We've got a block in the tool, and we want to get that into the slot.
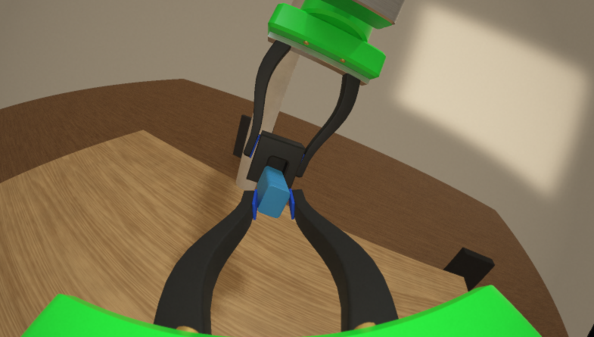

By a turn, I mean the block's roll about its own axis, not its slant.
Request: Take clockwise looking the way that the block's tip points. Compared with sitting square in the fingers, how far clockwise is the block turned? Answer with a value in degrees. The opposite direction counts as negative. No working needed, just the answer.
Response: 26

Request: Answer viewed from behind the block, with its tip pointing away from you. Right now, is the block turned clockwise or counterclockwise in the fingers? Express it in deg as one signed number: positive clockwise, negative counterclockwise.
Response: 26
